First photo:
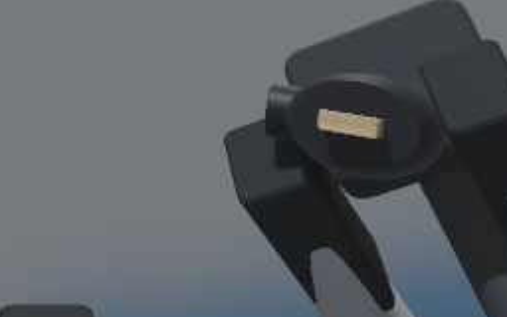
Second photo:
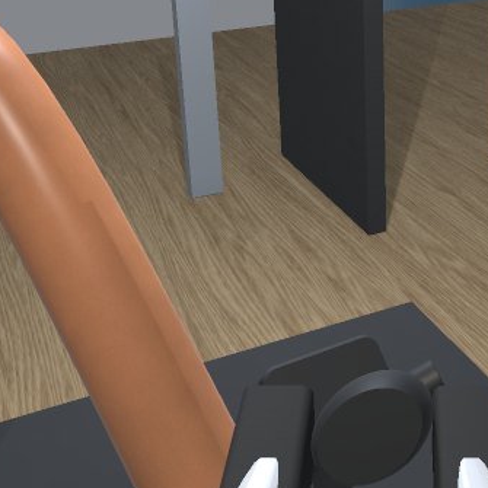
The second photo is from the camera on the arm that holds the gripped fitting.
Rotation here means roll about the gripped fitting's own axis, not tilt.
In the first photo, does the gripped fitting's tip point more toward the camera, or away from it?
Toward

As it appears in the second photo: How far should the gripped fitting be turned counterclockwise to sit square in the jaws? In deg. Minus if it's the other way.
-29.6

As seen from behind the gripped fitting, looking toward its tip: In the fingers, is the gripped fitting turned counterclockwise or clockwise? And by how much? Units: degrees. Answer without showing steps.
29.6° counterclockwise

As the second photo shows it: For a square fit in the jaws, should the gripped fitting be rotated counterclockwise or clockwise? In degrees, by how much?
29.6° clockwise
